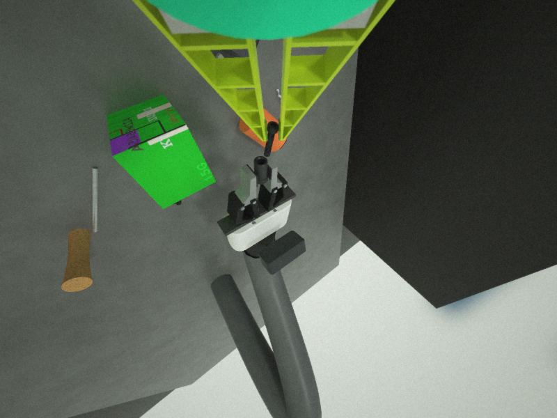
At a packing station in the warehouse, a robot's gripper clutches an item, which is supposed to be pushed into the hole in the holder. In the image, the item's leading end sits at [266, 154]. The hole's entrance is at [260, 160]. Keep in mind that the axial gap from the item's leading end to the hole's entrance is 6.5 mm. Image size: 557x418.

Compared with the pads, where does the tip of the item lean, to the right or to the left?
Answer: left
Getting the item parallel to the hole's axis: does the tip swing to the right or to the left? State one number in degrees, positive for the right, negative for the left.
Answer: +7
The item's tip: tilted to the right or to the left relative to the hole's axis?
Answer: left
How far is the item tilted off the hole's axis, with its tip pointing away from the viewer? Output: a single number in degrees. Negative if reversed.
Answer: +4
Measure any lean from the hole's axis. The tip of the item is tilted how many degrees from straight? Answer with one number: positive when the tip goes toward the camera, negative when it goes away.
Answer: -4°
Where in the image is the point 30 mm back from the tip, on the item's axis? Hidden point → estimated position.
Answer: [272, 129]
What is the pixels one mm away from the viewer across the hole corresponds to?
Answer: 0.7
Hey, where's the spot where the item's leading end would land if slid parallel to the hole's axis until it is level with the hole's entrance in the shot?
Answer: [266, 159]
